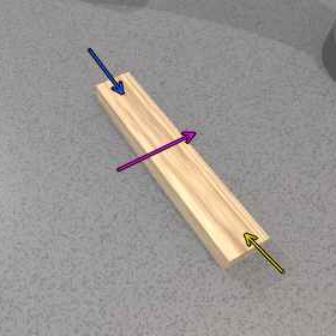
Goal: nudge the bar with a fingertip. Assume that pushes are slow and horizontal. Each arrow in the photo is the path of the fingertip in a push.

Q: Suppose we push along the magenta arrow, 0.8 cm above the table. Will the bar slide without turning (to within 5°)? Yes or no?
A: No
